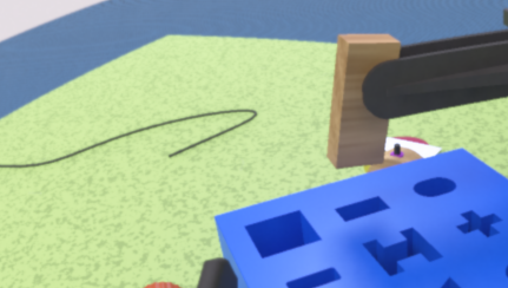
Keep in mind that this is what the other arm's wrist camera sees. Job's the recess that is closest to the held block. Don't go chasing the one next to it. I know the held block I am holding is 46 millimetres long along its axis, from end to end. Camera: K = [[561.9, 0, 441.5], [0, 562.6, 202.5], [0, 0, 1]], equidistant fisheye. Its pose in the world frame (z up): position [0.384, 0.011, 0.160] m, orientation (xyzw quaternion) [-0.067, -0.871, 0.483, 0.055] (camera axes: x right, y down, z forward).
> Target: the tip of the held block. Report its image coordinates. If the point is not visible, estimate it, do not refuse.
(354, 160)
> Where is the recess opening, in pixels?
(362, 208)
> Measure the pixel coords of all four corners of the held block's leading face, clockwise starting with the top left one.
(326, 156), (372, 151), (383, 163), (336, 169)
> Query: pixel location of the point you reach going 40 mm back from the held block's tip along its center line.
(367, 55)
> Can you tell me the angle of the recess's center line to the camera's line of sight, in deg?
58°
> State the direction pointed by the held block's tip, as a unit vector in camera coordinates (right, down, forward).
[-0.17, 0.84, 0.51]
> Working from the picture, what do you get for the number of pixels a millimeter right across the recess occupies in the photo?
2.6
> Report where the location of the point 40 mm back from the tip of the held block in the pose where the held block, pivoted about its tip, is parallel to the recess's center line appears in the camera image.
(350, 54)
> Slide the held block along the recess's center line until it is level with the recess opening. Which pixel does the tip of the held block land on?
(357, 206)
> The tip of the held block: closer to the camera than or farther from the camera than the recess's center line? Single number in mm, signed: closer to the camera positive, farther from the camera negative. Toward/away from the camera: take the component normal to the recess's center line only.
-1.8
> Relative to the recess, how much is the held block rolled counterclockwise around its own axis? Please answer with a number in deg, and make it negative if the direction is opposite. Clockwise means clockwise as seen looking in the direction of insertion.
-3
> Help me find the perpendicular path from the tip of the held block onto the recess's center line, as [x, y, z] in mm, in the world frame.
[-1.8, 1.8, 0.0]
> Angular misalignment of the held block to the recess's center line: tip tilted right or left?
Left
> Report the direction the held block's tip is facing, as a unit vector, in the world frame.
[0.14, -0.02, -0.99]
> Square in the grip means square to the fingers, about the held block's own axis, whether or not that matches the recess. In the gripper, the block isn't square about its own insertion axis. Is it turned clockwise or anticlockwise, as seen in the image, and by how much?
anticlockwise, 4°
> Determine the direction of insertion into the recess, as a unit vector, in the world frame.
[0.00, 0.00, -1.00]
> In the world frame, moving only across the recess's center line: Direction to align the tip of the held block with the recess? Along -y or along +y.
+y
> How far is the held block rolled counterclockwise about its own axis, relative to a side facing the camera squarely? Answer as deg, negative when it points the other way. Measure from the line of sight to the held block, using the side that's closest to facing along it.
26
